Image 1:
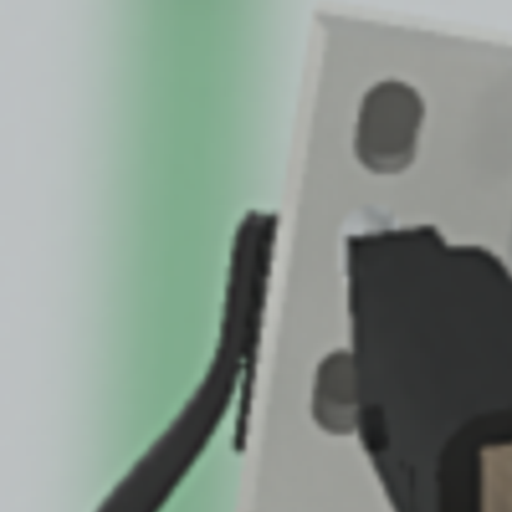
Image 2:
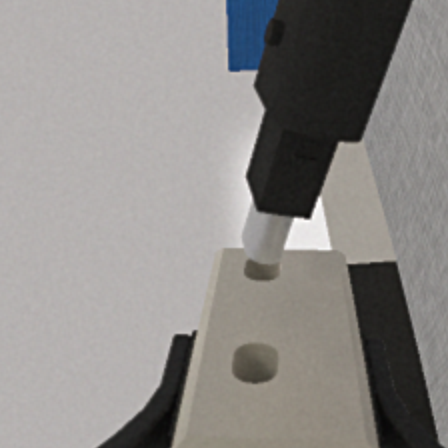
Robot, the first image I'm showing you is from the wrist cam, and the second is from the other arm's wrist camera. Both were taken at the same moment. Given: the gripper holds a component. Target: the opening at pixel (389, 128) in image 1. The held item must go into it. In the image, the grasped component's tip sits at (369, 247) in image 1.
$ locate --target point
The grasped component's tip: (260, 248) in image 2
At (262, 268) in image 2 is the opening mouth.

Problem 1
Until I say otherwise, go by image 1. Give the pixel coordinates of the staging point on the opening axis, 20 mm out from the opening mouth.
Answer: (386, 162)

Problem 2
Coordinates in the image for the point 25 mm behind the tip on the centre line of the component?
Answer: (421, 337)

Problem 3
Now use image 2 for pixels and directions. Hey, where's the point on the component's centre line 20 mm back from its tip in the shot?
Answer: (289, 158)

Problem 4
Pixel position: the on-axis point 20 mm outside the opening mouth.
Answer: (263, 183)

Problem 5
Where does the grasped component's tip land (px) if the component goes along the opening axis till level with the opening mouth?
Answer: (259, 296)

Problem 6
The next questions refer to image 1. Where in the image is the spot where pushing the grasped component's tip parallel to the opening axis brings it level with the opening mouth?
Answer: (371, 224)

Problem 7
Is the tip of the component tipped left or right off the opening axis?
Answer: Left

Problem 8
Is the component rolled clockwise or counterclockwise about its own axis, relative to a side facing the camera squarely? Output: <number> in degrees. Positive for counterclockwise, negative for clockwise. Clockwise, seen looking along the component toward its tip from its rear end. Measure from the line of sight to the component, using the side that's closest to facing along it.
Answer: -24

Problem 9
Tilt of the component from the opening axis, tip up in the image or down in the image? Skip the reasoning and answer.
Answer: Up

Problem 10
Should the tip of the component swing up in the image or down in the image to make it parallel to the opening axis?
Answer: Down

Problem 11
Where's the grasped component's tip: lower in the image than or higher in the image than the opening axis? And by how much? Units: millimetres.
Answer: Lower, 12.3 mm

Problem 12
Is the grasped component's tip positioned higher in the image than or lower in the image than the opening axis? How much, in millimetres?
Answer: Lower, 12.3 mm

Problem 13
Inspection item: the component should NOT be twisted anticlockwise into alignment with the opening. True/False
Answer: True

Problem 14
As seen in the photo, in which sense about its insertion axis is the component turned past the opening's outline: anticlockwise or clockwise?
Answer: anticlockwise

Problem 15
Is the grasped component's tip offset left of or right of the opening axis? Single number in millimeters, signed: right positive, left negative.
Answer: -2.5
